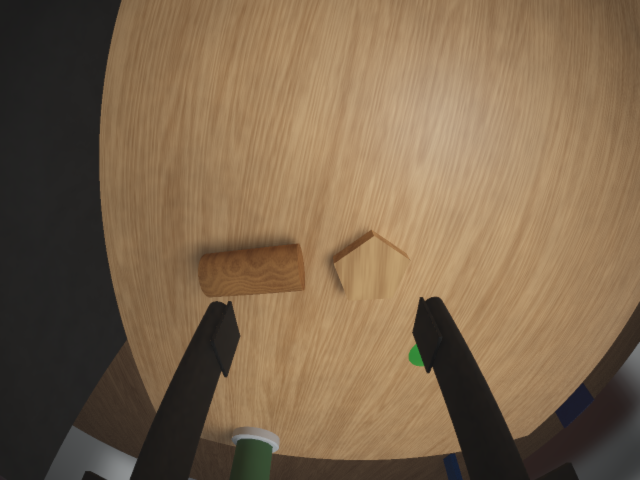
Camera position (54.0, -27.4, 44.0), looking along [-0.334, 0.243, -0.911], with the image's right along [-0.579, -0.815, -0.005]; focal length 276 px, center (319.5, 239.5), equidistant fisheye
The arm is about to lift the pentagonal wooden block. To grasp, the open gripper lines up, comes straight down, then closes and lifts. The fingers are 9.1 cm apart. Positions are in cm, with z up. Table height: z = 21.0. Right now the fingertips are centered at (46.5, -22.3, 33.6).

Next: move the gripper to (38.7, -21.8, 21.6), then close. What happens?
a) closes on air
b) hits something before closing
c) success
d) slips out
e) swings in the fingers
c

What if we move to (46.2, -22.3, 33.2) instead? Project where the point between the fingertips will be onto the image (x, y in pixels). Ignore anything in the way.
(329, 318)

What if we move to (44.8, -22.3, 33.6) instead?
(344, 339)
